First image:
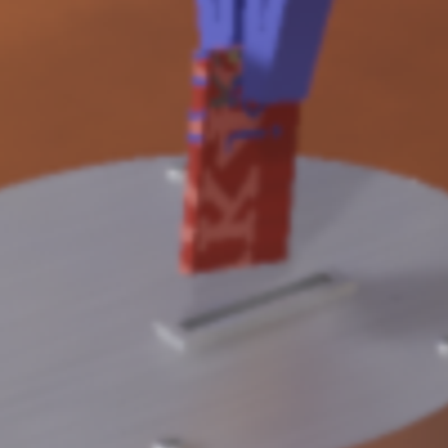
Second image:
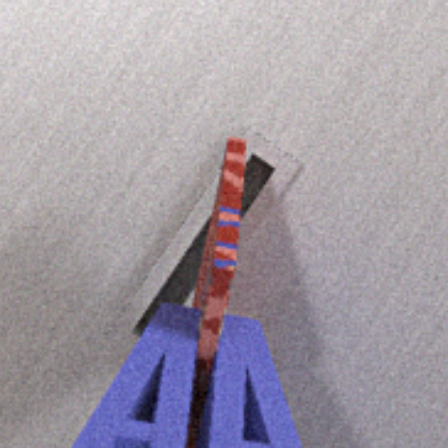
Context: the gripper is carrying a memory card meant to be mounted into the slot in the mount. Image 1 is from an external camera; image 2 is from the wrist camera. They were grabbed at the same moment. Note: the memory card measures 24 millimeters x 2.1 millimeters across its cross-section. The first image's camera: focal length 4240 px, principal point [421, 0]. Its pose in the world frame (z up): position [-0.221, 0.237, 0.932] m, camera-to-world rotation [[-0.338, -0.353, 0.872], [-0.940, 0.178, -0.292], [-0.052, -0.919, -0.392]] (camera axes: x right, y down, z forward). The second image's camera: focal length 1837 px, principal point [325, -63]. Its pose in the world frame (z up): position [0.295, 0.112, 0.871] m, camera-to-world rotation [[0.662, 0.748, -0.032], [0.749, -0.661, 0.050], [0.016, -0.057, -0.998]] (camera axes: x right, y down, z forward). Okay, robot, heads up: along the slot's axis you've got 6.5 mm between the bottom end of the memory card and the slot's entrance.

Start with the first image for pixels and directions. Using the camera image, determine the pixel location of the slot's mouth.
[256, 301]

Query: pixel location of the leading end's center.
[234, 267]

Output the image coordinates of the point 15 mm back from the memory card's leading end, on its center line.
[242, 164]

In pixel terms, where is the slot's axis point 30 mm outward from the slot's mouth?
[241, 112]

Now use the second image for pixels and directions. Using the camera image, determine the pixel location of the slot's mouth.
[203, 250]

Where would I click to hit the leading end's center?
[217, 232]

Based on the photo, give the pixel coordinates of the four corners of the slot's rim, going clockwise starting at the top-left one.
[252, 152], [276, 168], [154, 347], [131, 331]

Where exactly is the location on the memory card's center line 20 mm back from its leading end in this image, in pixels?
[207, 316]

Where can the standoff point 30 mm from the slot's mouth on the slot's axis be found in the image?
[188, 283]

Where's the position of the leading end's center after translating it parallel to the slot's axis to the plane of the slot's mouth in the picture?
[219, 227]

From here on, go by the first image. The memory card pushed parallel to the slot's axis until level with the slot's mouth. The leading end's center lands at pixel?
[237, 308]

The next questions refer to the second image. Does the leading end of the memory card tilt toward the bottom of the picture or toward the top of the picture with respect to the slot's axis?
up

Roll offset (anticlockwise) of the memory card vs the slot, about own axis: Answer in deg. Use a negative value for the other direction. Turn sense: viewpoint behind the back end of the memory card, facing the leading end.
22

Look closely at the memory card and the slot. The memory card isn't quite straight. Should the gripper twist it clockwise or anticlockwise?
clockwise

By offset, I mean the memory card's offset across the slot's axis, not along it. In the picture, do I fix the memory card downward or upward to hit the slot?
Fix it downward in the picture.

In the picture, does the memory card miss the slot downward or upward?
It misses upward in the picture.

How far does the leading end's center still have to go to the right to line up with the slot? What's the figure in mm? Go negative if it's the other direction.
-1.8

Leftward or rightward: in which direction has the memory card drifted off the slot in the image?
Rightward

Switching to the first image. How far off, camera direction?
1.6 mm too close to the camera.

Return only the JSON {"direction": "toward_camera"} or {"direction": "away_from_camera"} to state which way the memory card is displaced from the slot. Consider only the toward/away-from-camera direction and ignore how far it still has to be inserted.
{"direction": "toward_camera"}
